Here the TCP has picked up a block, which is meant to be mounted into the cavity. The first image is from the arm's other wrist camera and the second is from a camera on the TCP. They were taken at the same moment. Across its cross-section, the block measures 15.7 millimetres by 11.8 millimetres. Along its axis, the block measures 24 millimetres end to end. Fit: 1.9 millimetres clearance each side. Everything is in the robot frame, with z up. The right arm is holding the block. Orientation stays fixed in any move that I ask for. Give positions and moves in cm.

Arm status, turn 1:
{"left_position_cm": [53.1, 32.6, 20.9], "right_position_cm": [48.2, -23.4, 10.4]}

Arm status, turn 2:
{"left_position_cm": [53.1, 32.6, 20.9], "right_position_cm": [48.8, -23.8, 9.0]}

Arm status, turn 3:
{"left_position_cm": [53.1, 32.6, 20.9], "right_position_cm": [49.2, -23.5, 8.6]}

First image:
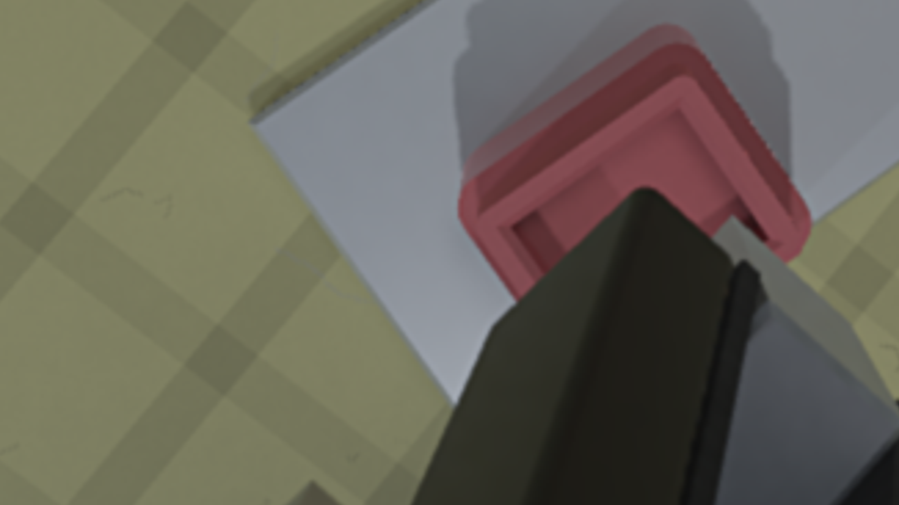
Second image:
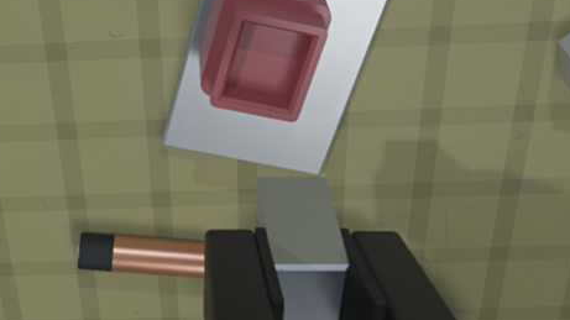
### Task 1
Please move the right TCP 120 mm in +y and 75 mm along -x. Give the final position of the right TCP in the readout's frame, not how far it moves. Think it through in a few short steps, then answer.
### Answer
Now at [49.2, -23.5, 8.6]
Move by [-7.5, 12.0, 0.0]
x: 49.2 - 7.5 = 41.7
y: -23.5 + 12.0 = -11.5
z: 8.6 + 0.0 = 8.6
Final answer: [41.7, -11.5, 8.6]
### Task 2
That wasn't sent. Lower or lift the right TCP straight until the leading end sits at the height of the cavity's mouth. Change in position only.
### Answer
[0.0, 0.0, -4.5]
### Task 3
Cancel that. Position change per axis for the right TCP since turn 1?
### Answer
[1.0, -0.1, -1.8]
